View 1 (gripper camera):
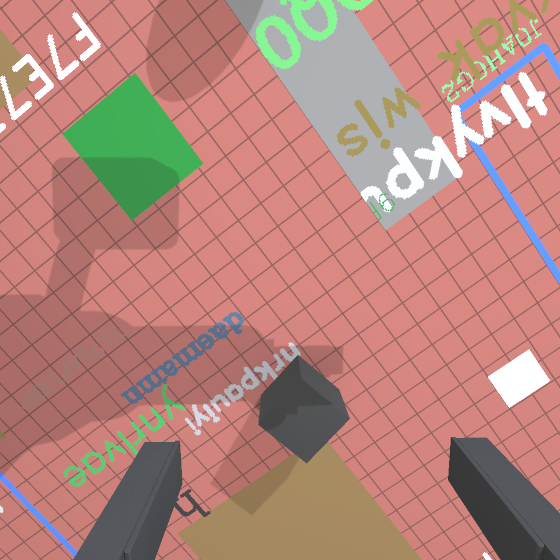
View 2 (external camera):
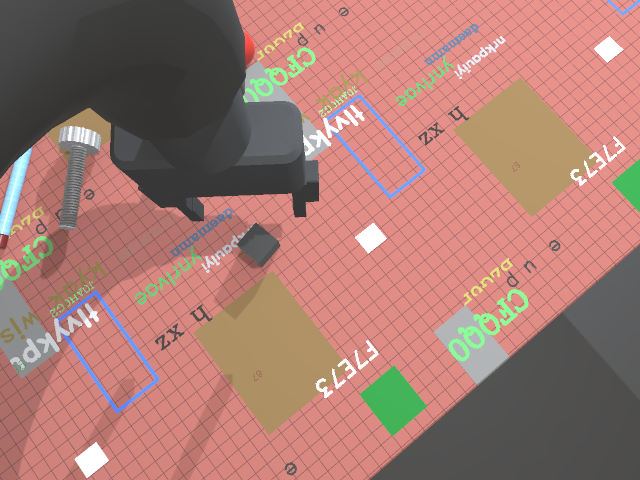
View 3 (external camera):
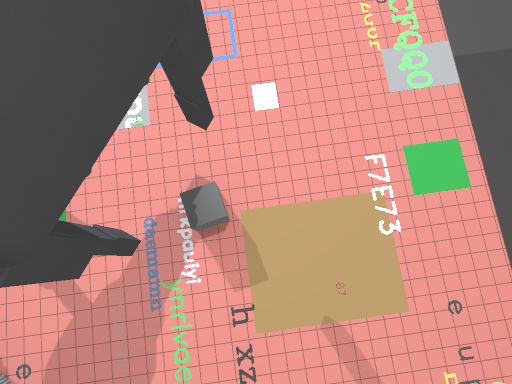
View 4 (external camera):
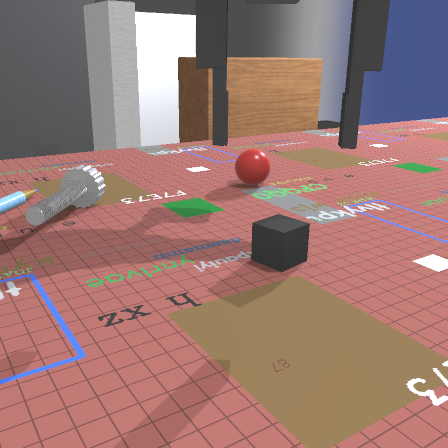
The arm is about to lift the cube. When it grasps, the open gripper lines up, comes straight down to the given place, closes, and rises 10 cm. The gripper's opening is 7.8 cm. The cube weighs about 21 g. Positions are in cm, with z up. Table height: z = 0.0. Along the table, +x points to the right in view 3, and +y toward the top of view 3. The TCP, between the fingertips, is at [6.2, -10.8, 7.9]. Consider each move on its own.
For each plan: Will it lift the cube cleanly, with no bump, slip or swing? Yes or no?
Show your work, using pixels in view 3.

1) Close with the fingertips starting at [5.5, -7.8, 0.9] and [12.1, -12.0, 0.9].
Open fingertips: [181, 162] and [260, 212]
Their height above the table: 0.9 cm
Way in: clear.
The fingers overlap it by 1.9 cm from their tips.
They meet a corner or a slope.
That's too steep for friction to hold.
Answer: No

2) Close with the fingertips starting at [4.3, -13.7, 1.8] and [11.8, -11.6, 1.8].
Open fingertips: [160, 233] and [256, 205]
Their height above the table: 1.8 cm
Way in: clear.
The fingers overlap it by 1.0 cm from their tips.
Width at the pads: 2.8 cm
Once gripped, the pads press on it head-on.
Weight: about 21 g
Center of mass: [205, 207], 1.1 cm horizontally from the middle of where it's gripped
The pads can hold that.
Answer: Yes

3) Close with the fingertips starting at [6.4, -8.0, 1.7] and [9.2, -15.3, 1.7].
Open fingertips: [189, 162] and [222, 254]
Their height above the table: 1.7 cm
Way in: clear.
The fingers overlap it by 1.1 cm from their tips.
Width at the pads: 2.8 cm
Once gripped, the pads press on it head-on.
Weight: about 21 g
Center of mass: [205, 207], 0.0 cm horizontally from the middle of where it's gripped
The pads can hold that.
Answer: Yes
